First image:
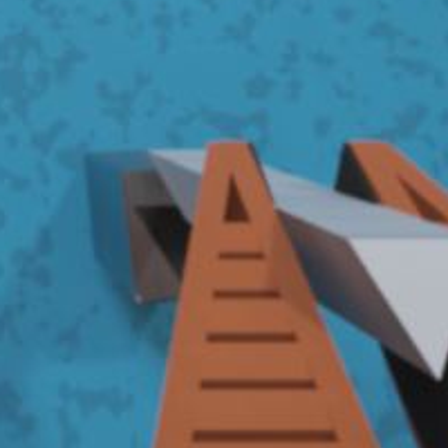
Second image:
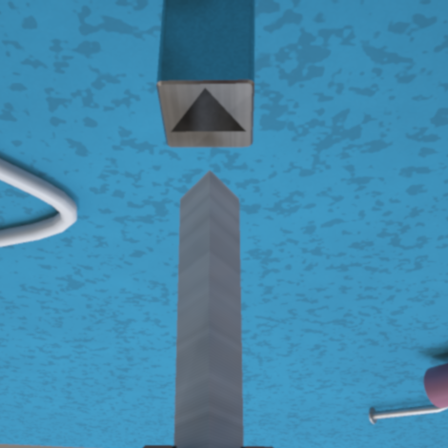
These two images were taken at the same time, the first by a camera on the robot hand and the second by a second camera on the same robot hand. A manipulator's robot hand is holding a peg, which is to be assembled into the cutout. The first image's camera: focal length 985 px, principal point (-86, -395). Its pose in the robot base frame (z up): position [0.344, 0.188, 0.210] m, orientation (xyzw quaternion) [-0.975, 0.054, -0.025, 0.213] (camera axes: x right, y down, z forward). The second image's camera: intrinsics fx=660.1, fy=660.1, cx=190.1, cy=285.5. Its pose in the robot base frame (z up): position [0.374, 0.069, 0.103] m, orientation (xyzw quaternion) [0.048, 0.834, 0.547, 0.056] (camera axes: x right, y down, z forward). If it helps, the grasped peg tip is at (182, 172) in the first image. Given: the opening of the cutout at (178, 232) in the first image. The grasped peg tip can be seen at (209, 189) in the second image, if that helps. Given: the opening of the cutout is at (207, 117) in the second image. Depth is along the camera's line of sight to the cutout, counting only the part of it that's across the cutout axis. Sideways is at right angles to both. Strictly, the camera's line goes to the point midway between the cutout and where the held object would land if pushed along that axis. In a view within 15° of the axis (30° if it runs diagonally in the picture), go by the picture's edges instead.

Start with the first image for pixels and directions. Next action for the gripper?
Roll the peg 2 deg anticlockwise, as seen from its tail end. Move the peg 7.8 mm toward the bottom of the picture and 4.2 mm further from the camera. Then slide it straight in.
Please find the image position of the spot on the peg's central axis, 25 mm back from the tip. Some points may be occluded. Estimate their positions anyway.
(231, 195)
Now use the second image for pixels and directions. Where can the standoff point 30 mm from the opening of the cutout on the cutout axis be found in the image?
(201, 281)
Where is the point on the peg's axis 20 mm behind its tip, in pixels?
(209, 294)
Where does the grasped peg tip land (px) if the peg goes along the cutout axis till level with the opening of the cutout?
(211, 148)
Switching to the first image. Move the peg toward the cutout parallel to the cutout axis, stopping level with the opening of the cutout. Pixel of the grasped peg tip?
(167, 167)
